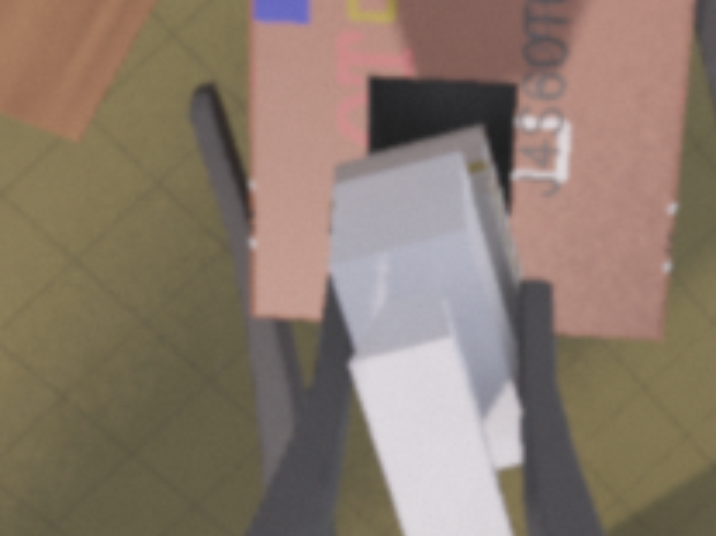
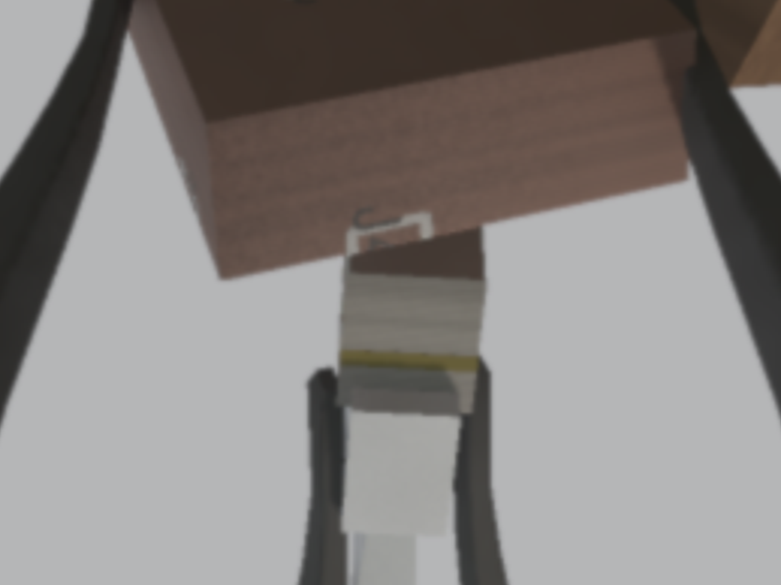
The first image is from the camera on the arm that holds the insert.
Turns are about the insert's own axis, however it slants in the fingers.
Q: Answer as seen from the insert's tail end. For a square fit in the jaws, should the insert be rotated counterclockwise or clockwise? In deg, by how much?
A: clockwise, 17.6 deg

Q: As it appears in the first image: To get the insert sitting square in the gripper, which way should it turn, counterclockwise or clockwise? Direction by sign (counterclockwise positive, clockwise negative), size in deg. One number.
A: -17.6

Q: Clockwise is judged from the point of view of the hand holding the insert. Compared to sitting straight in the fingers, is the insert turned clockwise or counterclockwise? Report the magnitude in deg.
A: counterclockwise, 17.6 deg
